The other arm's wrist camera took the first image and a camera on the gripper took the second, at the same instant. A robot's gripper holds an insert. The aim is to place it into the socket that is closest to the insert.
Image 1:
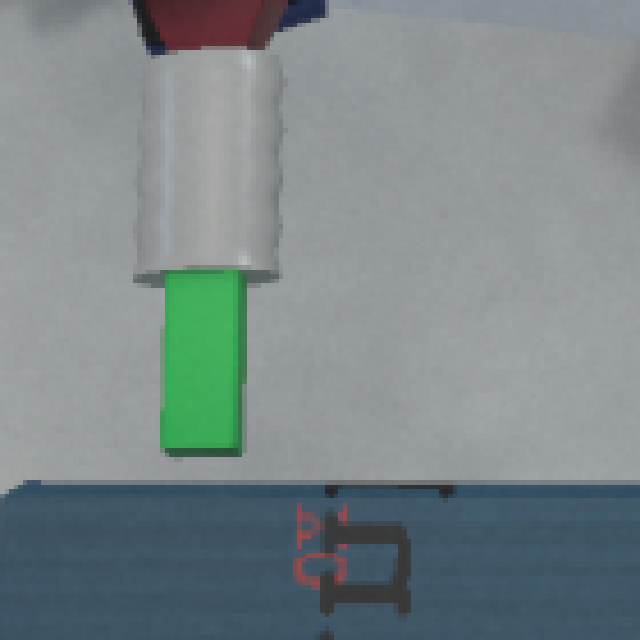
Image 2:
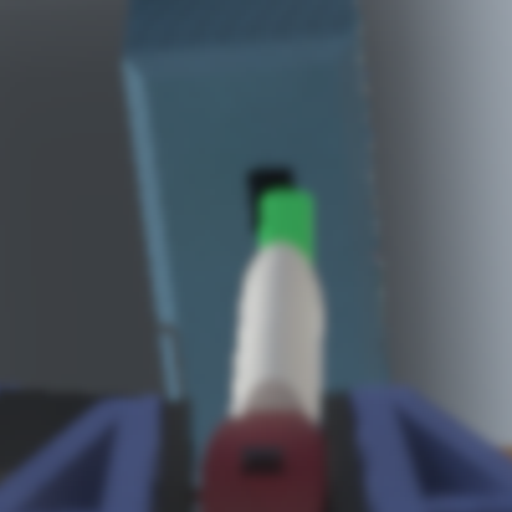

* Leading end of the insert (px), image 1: (202, 452)
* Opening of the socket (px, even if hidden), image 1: (200, 509)
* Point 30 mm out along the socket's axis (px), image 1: (217, 112)
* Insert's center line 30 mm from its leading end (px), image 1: (211, 57)
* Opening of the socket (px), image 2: (273, 202)
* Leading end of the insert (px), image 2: (289, 226)
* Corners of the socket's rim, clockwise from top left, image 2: (244, 168), (293, 164), (301, 235), (253, 239)
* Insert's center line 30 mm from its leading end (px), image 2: (273, 451)
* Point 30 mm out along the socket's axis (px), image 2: (272, 421)
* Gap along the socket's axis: 4.5 mm
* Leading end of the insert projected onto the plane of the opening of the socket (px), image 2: (289, 197)
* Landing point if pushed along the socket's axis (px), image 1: (199, 513)
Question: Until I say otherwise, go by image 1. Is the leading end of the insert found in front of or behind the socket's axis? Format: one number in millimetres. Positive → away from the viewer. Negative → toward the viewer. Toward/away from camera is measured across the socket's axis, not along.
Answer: 1.2
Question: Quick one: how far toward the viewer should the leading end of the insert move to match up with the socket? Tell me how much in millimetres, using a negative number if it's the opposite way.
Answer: 1.2
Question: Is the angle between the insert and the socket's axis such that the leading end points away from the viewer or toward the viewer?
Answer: Away
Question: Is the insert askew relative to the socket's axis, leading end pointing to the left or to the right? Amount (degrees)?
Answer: Right, 1°
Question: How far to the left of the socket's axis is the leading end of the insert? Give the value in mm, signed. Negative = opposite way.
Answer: 0.0
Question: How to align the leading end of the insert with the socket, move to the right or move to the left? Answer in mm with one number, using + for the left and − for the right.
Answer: 0.0
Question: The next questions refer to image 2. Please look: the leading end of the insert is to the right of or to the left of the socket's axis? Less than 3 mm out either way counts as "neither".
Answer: neither
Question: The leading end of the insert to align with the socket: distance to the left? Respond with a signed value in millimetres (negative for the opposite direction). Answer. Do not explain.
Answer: 1.2
